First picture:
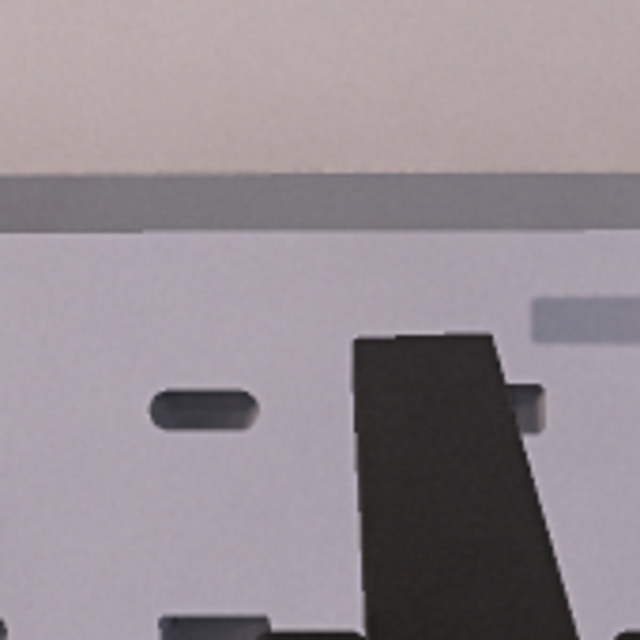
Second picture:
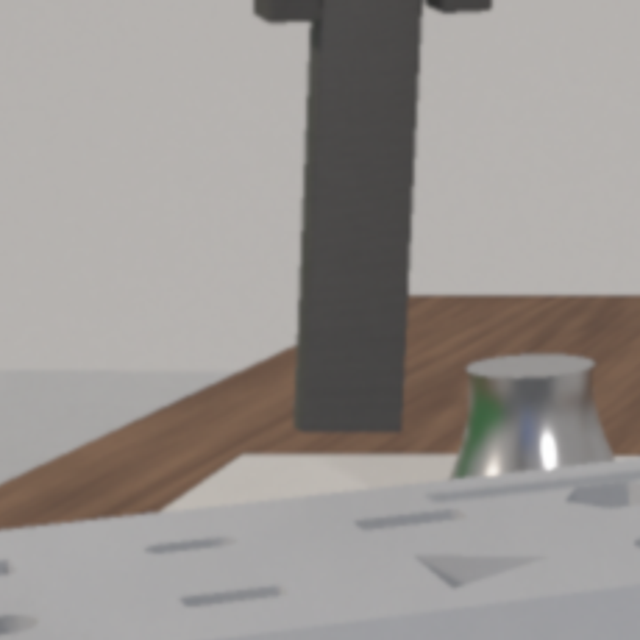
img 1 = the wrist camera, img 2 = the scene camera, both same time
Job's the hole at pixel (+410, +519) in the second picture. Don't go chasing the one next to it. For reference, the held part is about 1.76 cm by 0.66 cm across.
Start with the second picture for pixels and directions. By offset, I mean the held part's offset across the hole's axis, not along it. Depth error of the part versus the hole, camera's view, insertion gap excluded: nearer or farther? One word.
farther

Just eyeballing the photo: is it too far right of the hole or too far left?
It's too far left.

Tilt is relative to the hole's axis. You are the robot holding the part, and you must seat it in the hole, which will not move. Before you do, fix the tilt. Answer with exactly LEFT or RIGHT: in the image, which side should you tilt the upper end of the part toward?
LEFT

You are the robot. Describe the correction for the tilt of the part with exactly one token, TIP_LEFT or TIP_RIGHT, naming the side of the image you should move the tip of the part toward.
TIP_RIGHT

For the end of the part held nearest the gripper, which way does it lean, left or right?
right

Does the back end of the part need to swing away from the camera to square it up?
No

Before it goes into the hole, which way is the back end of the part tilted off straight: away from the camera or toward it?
The back end is tilted 1.5° away from the camera.
